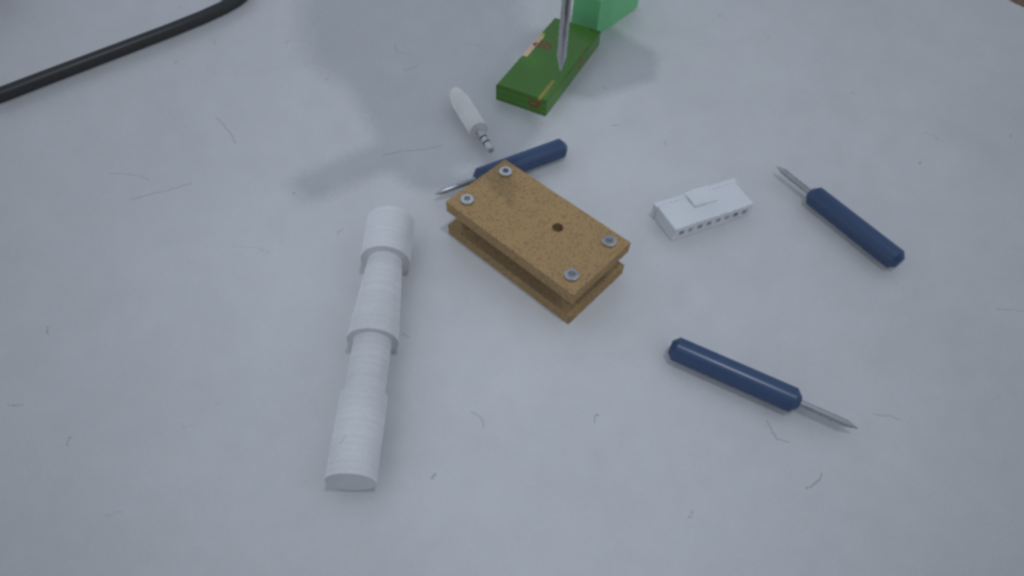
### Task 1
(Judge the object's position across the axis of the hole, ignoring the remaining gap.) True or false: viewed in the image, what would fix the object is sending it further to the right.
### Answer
True

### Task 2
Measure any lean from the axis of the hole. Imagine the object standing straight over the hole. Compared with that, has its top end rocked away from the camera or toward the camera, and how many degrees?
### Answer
Away from the camera, 17.9 degrees.

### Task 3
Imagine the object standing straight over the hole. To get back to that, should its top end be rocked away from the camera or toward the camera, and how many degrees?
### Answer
Toward the camera, 17.9 degrees.
